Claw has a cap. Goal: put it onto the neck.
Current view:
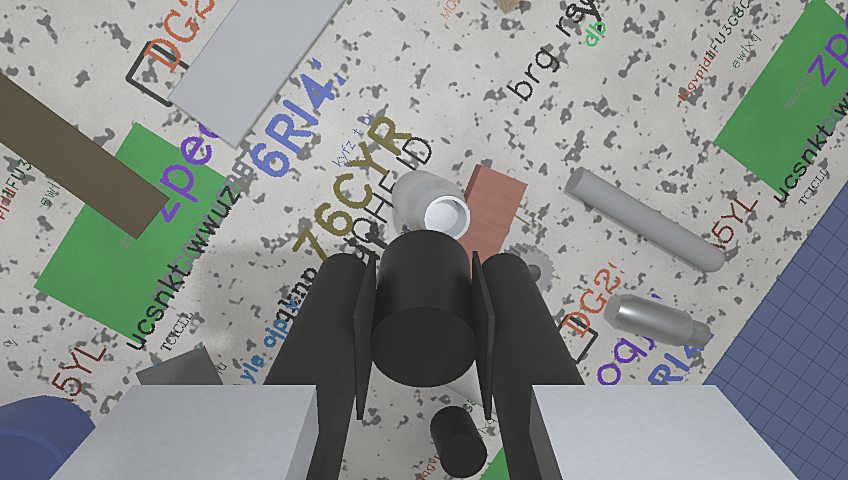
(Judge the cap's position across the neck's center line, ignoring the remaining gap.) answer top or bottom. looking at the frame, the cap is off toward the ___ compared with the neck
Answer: bottom

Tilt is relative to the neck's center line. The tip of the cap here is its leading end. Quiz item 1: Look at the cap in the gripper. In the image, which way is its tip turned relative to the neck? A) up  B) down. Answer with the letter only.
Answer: A

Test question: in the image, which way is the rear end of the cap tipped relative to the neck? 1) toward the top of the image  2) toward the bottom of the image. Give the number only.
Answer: 2

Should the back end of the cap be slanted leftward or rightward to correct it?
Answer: It should be slanted rightward.

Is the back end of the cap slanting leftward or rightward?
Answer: It slants leftward.

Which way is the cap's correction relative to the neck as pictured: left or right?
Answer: Right

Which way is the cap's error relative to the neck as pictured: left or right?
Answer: Left
